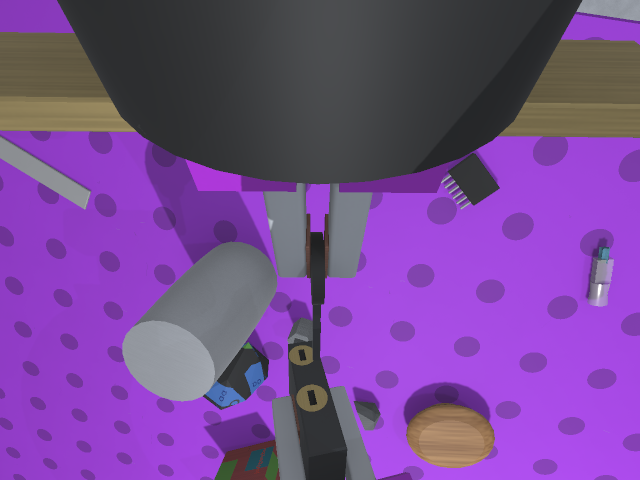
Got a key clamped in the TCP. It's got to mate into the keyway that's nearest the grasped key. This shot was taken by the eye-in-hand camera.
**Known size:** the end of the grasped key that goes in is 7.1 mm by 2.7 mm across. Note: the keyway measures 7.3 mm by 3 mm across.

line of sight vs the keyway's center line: 39°

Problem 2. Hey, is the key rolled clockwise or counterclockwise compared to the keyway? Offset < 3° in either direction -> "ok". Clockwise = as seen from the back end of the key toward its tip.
clockwise
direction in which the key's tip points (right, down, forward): [-0.01, 0.90, 0.44]
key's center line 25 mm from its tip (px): (316, 304)
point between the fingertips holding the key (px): (317, 262)

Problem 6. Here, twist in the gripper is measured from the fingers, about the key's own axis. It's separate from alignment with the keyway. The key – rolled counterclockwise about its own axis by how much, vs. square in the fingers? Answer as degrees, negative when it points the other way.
+3
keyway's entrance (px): (312, 397)
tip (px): (316, 358)

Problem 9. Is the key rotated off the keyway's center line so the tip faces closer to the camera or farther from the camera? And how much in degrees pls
1° farther
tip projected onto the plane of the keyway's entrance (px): (315, 405)

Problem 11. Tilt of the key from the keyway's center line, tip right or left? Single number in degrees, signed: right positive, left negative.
0

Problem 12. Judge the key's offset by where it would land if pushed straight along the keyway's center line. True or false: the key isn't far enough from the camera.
True

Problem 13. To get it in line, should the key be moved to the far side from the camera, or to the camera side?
To the far side from the camera, 4 mm.

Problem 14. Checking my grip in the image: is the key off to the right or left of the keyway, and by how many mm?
Right, 1 mm

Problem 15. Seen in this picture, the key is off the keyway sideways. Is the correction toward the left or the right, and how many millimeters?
Toward the left, 1 mm
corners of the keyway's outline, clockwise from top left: (307, 390), (313, 389), (317, 404), (310, 405)
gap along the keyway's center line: 0.026 m
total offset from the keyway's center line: 0.004 m
